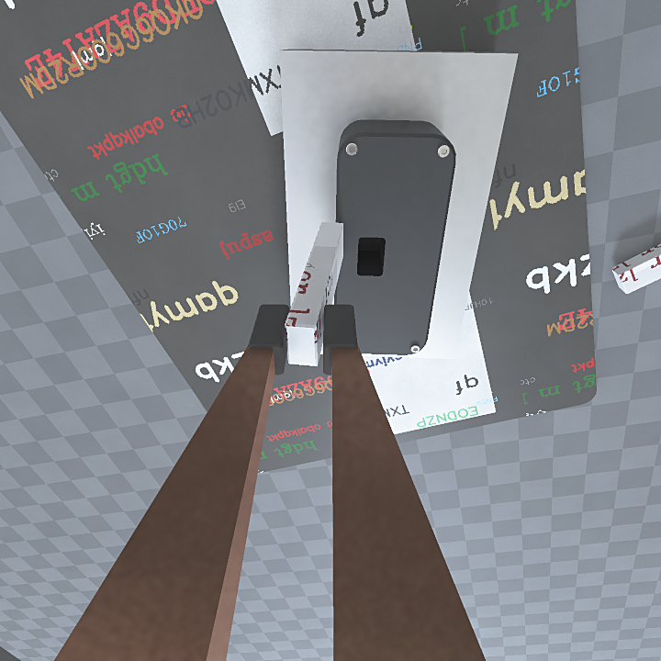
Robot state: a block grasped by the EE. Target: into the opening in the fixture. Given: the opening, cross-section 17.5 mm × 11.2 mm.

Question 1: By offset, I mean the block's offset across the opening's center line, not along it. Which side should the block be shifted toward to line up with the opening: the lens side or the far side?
the far side

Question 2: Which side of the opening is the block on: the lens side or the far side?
the lens side

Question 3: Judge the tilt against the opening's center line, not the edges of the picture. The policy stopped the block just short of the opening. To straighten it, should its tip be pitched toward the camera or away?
Its tip should be pitched away from the camera.

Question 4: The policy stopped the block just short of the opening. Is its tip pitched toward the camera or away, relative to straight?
Its tip is pitched toward the camera.

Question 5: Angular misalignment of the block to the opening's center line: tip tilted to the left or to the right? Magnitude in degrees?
5.2° right

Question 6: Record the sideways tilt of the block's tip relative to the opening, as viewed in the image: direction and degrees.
Right, 5.2°

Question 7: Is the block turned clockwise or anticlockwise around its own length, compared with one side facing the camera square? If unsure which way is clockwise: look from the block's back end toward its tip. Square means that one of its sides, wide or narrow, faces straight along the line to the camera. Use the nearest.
anticlockwise

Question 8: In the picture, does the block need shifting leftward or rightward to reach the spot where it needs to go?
It needs shifting rightward.

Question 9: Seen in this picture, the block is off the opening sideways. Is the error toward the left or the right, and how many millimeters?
Toward the left, 15.9 mm

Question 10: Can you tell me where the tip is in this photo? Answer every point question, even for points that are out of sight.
(332, 239)

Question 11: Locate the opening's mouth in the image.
(370, 257)

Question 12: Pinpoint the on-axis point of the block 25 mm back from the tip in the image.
(323, 270)

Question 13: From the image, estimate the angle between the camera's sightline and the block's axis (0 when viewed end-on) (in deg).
27.0

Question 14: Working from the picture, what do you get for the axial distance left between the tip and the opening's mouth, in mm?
2.2

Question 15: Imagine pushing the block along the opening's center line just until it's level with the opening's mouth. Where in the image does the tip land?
(332, 237)
